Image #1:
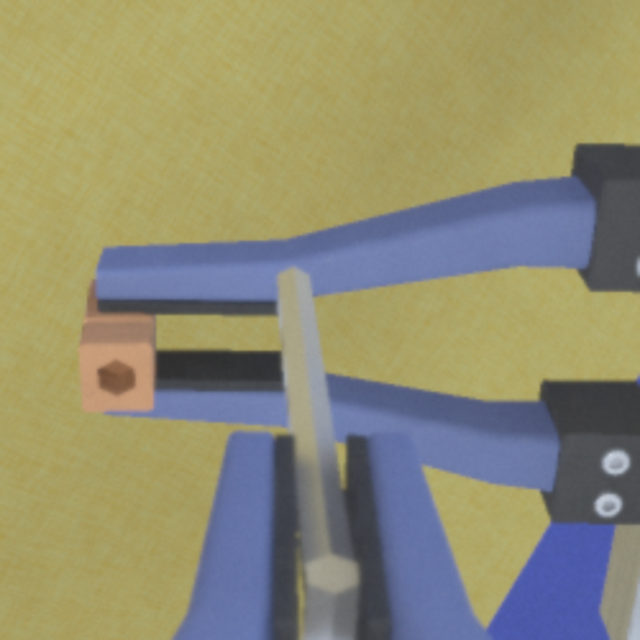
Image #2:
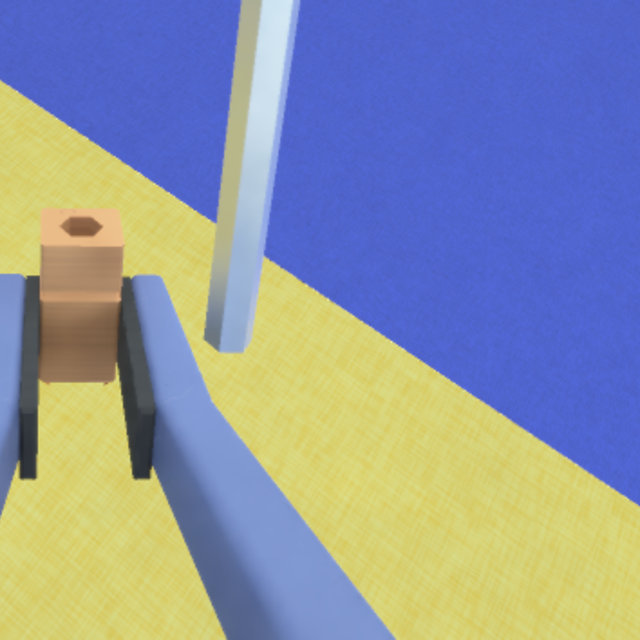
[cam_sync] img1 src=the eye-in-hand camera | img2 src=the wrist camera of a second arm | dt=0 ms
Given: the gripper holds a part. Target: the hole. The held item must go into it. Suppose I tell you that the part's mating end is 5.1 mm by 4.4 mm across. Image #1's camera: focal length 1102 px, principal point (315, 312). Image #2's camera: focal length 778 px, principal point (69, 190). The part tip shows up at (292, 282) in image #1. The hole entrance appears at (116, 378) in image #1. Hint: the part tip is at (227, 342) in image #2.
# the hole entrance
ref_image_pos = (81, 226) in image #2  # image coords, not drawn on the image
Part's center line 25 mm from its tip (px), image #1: (303, 370)
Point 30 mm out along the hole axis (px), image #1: (104, 503)
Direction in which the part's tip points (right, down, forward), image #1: [-0.07, -0.44, 0.89]
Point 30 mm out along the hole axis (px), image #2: (89, 3)
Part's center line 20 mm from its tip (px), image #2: (249, 169)
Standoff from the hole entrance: 0.2 mm
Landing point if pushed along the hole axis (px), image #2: (226, 343)
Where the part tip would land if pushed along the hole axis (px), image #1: (292, 281)
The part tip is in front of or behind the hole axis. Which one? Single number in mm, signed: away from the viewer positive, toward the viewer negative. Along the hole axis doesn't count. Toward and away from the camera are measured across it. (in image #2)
-22.1
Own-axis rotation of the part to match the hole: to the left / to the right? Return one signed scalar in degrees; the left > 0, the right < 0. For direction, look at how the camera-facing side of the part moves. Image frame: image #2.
-1
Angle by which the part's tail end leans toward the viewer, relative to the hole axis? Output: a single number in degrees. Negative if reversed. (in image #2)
-2
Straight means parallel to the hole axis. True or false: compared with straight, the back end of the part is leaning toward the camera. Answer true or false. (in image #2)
false
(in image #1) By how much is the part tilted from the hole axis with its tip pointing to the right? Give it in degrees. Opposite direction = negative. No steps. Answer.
2
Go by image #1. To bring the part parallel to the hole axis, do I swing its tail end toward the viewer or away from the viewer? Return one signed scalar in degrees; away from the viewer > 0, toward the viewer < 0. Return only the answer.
0
